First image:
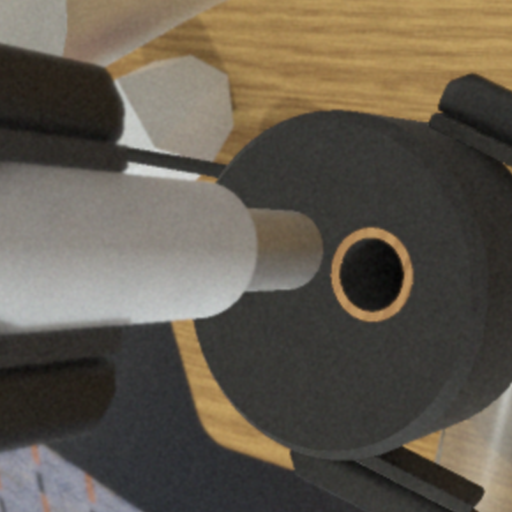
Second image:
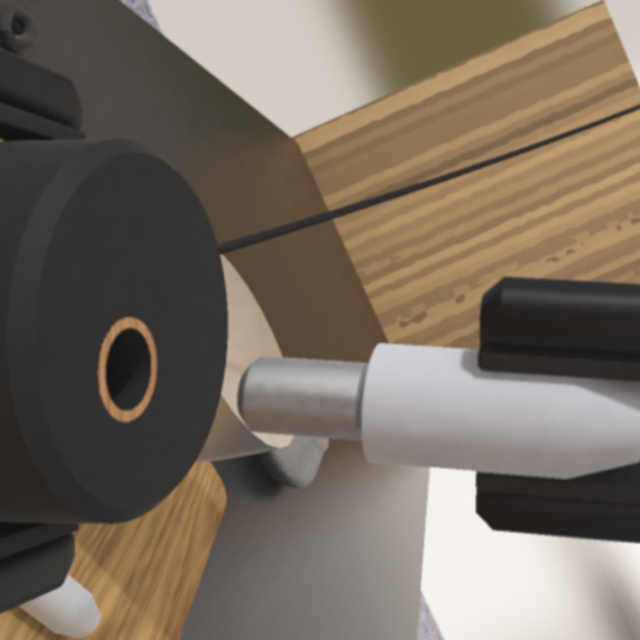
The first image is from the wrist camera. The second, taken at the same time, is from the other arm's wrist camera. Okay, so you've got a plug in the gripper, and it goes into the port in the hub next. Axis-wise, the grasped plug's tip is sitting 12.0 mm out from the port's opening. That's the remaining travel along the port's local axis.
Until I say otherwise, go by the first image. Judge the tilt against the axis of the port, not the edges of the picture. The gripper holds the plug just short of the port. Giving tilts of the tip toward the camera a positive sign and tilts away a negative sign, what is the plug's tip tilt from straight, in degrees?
-3°
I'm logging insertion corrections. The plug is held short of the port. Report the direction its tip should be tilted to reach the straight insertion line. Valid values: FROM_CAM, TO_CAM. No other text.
TO_CAM
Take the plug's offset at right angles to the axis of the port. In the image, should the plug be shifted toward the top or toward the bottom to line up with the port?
Toward the bottom
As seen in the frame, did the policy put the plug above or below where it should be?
Above
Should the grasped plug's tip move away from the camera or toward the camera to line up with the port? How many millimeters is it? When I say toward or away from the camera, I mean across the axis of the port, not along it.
0 mm
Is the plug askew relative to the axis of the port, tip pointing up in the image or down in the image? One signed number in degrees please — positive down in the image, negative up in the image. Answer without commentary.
2
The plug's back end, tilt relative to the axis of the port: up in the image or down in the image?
Up
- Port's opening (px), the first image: (371, 274)
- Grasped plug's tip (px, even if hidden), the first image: (295, 250)
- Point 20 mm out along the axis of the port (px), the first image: (246, 288)
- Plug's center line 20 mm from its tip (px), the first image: (146, 249)
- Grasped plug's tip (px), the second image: (248, 393)
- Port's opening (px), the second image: (129, 369)
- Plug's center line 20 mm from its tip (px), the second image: (433, 406)
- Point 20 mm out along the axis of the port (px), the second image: (316, 369)
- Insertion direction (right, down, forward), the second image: [-1.00, 0.00, 0.07]
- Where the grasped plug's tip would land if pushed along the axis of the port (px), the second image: (140, 392)
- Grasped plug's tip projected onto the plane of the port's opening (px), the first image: (365, 245)
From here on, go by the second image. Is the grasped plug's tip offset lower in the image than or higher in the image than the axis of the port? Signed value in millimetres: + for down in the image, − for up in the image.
2
